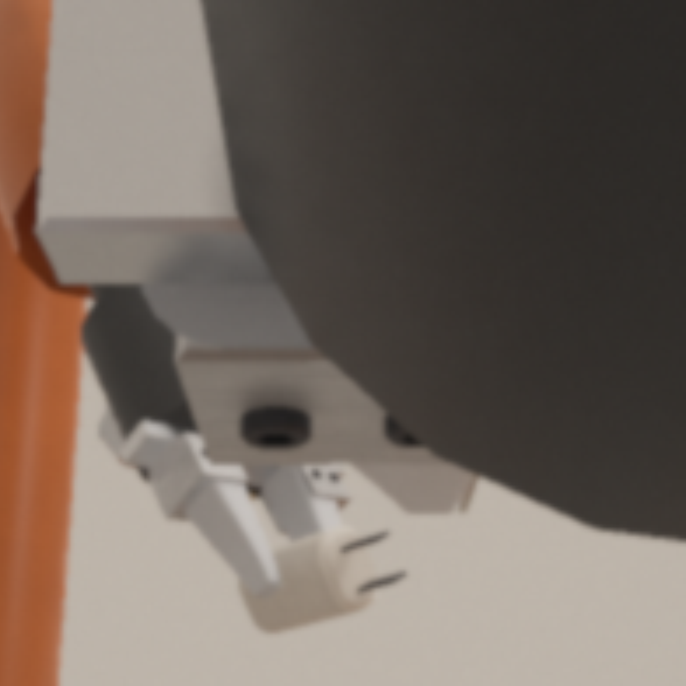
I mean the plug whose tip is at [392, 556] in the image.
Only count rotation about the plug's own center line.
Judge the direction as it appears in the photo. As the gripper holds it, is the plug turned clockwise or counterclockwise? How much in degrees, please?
26° counterclockwise
